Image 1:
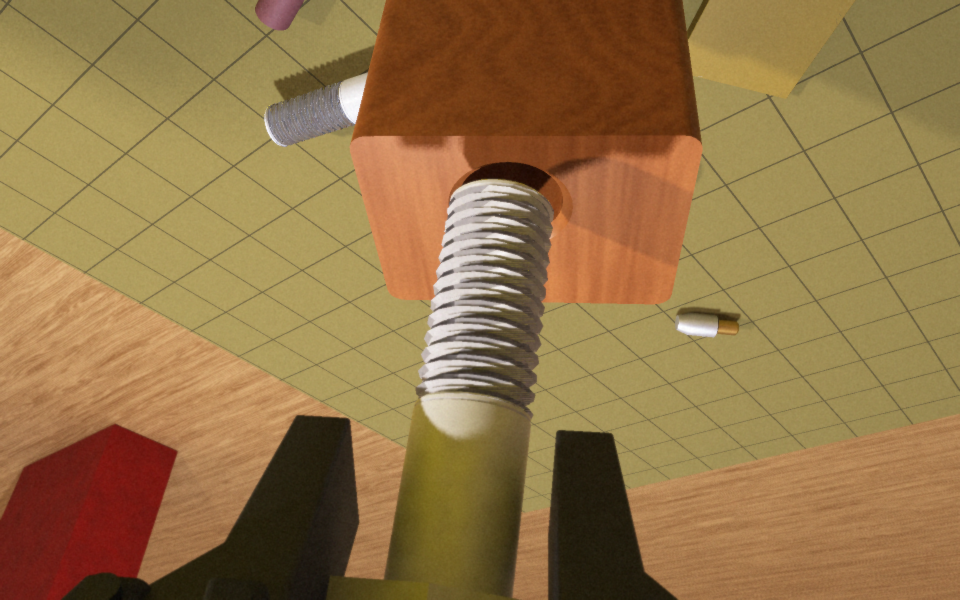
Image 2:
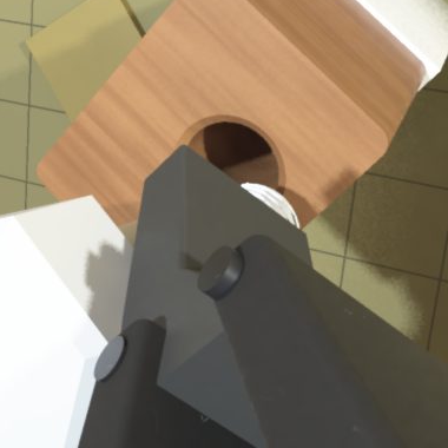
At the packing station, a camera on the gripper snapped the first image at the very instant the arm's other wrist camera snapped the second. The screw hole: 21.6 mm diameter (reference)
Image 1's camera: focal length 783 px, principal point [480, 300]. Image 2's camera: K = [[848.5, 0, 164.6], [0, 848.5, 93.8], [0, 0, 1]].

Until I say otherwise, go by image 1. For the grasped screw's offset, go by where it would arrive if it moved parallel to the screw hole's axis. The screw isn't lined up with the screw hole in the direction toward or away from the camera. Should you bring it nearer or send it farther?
Farther

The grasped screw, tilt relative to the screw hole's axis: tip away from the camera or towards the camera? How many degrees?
towards, 11 degrees

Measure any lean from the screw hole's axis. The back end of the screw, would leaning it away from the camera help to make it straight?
No

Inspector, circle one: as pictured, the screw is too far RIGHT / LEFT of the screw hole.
Left

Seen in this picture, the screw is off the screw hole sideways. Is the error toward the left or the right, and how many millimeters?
Toward the left, 1.7 mm

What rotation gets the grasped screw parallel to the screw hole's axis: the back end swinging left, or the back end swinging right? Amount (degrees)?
right, 3 degrees

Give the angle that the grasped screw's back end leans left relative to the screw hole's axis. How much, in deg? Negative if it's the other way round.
3
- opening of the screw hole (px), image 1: [510, 207]
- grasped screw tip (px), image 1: [501, 206]
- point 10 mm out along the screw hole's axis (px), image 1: [507, 244]
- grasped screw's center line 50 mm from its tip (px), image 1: [463, 475]
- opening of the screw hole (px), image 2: [227, 172]
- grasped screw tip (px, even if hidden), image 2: [254, 231]
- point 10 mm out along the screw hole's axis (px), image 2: [211, 187]
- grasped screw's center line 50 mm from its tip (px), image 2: [130, 292]
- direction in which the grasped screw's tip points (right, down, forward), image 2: [0.46, -0.04, 0.89]
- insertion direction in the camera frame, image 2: [0.38, -0.22, 0.90]
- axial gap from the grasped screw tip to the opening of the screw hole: 11.2 mm
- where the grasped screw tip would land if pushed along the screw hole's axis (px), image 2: [270, 211]
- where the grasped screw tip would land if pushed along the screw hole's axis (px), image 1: [504, 164]

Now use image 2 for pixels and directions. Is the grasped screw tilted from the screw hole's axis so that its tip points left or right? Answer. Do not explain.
right

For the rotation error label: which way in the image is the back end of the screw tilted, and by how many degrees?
Left, 5°

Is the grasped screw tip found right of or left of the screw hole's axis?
right

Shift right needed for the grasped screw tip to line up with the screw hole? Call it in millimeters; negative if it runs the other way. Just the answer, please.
-9.6
